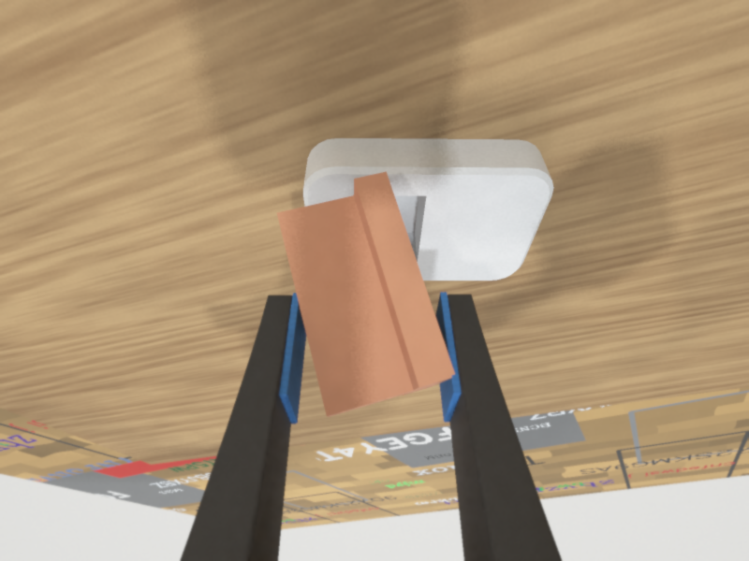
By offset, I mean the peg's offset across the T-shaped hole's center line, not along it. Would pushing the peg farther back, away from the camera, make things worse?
No

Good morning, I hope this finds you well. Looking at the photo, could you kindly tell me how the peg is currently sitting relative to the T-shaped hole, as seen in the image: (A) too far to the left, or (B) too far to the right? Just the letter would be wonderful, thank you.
A

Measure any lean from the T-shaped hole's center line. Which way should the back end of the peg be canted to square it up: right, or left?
It should be canted left.

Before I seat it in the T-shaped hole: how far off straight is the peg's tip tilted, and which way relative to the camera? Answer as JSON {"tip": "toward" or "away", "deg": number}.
{"tip": "toward", "deg": 20}
